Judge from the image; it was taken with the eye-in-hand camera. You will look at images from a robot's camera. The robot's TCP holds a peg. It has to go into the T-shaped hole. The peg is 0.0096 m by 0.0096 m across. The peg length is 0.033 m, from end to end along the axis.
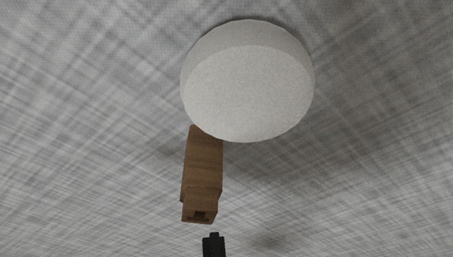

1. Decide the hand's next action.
Tilt the peg's tail end 6 degrees left and 6 degrees towards the camera, pivoting on its tip. Twist it 8 degrees clockwise, as seen from its tail end. Shift the peg 7 mm left and 9 mm away from the camera. Then push it straight in.
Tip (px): (213, 235)
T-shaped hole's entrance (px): (199, 216)
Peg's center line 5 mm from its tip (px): (214, 247)
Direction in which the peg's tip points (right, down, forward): [-0.09, -0.81, 0.58]
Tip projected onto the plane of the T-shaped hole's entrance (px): (214, 208)
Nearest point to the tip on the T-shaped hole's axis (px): (197, 242)
